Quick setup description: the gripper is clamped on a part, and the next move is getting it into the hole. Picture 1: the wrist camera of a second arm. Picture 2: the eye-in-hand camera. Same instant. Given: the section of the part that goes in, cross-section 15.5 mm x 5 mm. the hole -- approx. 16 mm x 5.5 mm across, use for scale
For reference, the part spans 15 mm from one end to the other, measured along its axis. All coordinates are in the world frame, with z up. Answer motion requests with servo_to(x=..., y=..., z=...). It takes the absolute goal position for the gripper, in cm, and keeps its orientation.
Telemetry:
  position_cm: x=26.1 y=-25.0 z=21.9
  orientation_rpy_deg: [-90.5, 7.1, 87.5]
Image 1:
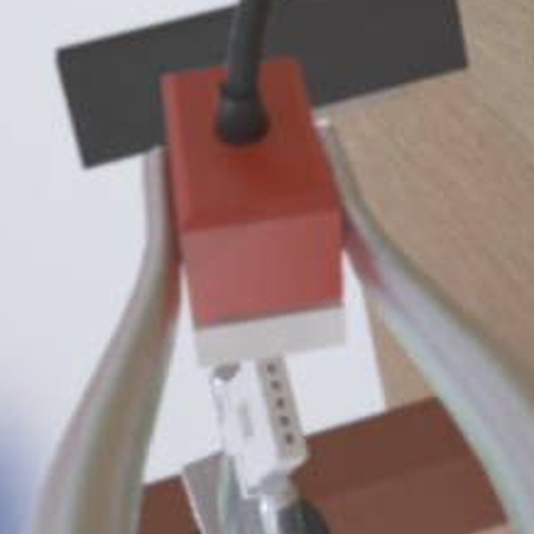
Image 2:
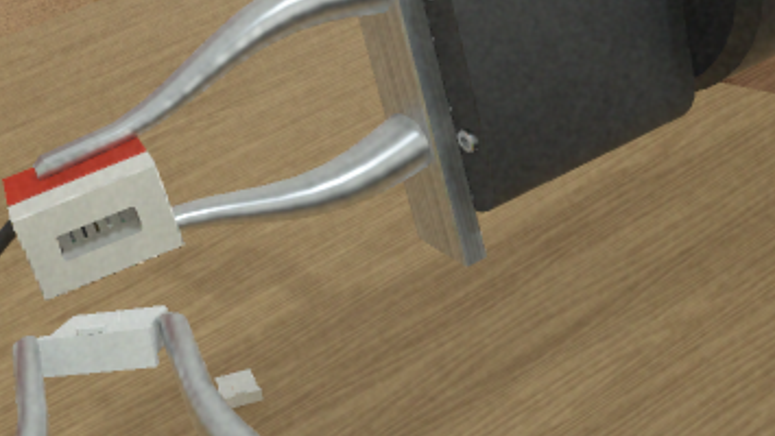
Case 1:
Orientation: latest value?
[-90.5, 7.1, 87.5]
